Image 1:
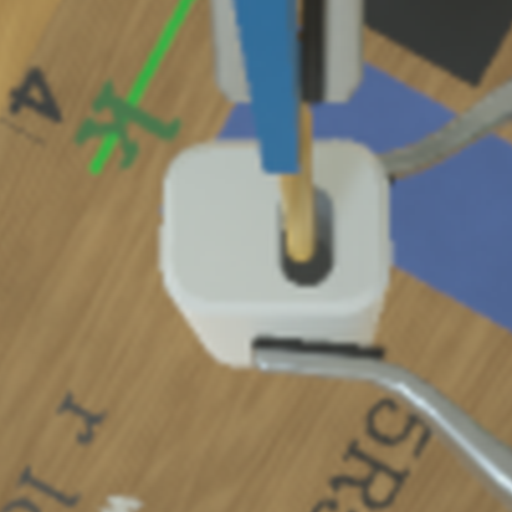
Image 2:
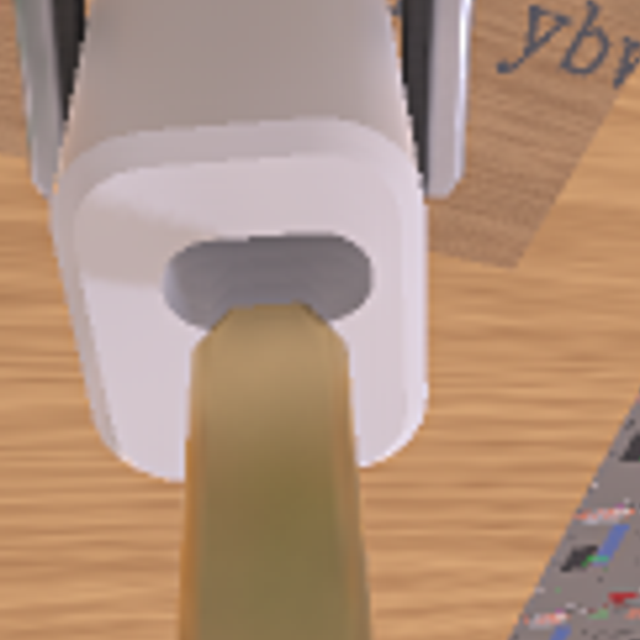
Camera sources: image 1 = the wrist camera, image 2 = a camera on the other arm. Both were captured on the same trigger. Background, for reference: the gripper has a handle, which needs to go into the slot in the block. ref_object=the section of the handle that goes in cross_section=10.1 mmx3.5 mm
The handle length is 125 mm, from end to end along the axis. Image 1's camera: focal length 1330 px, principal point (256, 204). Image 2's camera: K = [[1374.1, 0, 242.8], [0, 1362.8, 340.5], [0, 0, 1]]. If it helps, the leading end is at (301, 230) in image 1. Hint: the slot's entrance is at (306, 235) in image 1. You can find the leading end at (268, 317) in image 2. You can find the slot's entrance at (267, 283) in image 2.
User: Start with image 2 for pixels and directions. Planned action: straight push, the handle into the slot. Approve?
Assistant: Yes. It's lined up and straight, so guide it straight in.
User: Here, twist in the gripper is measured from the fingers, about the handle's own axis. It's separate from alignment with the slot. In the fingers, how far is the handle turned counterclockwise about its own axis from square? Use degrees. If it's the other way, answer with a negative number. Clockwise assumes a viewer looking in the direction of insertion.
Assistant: 0.0
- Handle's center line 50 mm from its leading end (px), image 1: (292, 120)
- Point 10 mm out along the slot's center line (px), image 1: (305, 219)
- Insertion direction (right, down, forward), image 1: [0.05, 0.24, 0.97]
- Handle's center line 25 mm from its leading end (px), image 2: (273, 611)
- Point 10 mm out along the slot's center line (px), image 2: (269, 378)
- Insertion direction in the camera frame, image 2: [0.00, -0.63, 0.78]
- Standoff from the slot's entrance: 3 mm
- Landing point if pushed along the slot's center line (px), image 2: (267, 290)
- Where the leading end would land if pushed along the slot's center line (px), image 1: (302, 235)
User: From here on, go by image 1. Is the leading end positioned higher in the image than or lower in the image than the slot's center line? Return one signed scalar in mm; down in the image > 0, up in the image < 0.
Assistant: 0
